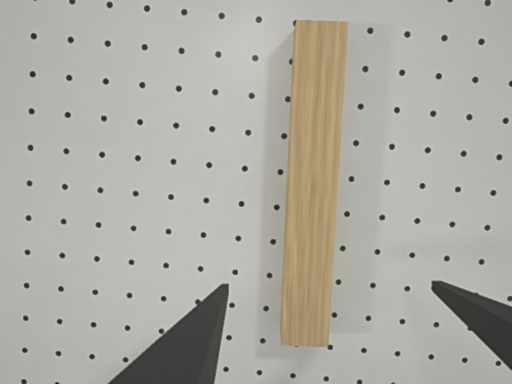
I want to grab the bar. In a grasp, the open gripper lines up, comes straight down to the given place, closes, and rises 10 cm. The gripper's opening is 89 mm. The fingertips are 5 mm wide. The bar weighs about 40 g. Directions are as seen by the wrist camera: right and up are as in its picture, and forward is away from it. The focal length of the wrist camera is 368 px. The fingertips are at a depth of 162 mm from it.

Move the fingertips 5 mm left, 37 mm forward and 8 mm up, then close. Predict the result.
It's held firmly, and lifts cleanly.

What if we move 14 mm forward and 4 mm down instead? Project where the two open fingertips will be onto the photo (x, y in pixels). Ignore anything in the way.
[231, 287] and [416, 284]
